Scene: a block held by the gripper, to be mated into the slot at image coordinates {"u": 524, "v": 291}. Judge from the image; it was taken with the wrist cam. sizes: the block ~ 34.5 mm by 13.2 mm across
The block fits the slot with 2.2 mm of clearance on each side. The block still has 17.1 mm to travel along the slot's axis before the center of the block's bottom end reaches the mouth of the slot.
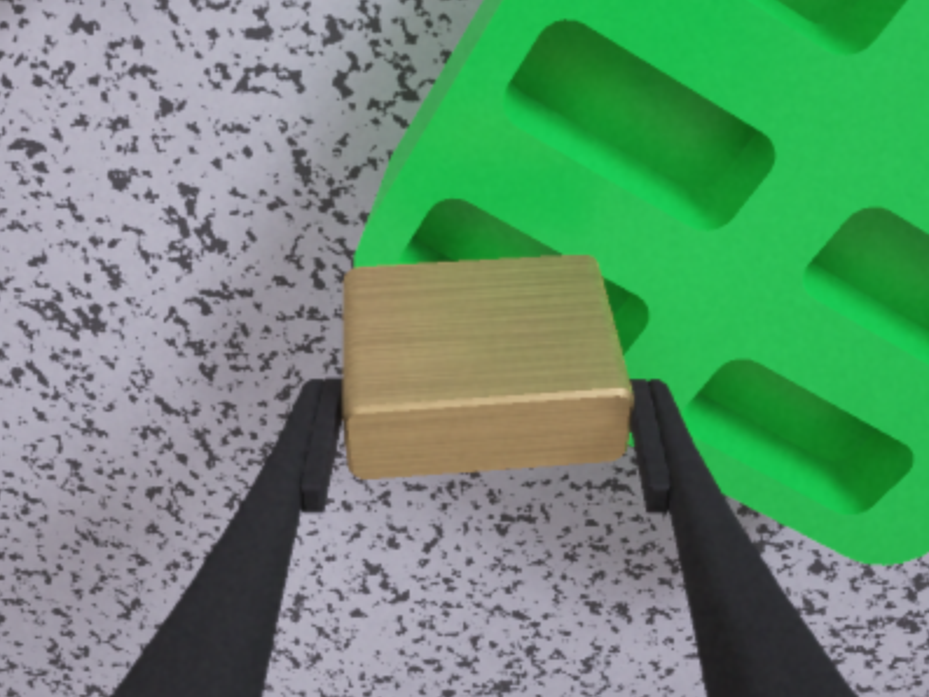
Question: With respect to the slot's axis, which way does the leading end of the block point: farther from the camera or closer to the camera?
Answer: closer
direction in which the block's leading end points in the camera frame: [-0.11, -0.65, 0.75]

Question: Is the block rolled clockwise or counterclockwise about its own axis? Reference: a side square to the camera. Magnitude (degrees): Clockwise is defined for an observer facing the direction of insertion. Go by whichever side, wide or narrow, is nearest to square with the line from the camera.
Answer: clockwise, 5 degrees
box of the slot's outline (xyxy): [388, 187, 661, 386]
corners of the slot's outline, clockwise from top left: [443, 187], [661, 308], [598, 386], [388, 275]
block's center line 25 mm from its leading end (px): [489, 431]

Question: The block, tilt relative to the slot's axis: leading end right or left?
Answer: left

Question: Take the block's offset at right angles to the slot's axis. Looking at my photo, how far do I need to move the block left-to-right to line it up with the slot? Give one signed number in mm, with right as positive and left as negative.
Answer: +7.6 mm

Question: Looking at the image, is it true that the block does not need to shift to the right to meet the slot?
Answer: No
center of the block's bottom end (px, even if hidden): [471, 294]

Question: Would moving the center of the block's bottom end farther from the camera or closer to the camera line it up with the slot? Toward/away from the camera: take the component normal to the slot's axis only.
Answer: farther

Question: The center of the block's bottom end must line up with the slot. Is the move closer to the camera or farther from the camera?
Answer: farther
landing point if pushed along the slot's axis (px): [481, 236]
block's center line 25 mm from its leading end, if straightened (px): [454, 402]

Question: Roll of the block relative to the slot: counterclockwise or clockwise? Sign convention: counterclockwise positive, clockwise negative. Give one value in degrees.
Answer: +30

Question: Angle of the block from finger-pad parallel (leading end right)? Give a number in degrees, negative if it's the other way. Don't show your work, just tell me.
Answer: -6
